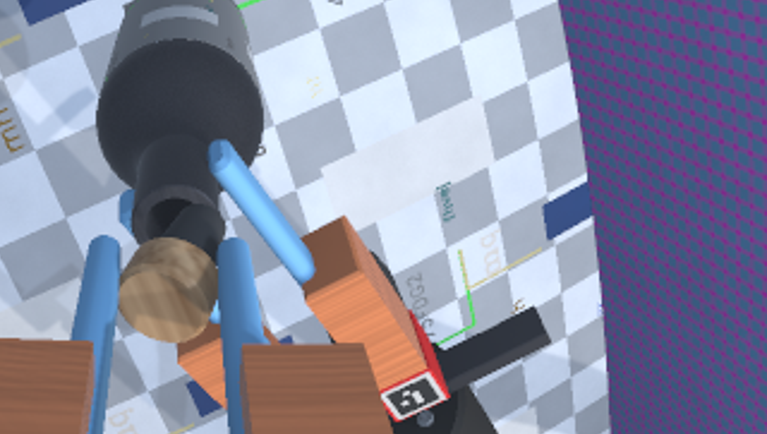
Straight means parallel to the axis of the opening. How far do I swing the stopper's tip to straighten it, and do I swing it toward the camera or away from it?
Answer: 4°, away from the camera
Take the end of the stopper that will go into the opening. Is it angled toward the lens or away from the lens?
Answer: Toward the lens
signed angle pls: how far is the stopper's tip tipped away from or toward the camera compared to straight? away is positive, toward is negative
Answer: -4°
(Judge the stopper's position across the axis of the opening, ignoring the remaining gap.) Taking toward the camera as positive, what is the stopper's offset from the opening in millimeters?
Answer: 6.5 mm
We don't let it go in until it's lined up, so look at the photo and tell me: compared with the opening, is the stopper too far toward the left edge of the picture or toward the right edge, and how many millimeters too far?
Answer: Toward the right edge, 5.2 mm
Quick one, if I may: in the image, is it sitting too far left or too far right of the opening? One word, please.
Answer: right
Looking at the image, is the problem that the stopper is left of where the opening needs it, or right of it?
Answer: It's right of it.
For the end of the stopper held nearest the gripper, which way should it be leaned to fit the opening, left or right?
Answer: right
